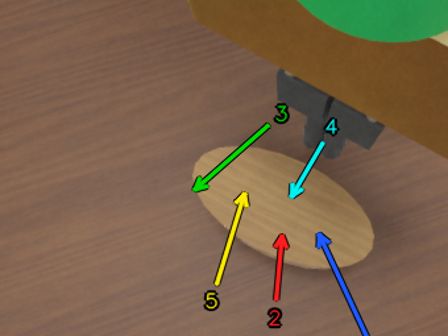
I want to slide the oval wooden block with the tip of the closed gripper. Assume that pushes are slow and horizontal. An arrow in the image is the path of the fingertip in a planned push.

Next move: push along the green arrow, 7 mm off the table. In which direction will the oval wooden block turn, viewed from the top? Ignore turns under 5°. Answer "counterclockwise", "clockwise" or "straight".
counterclockwise
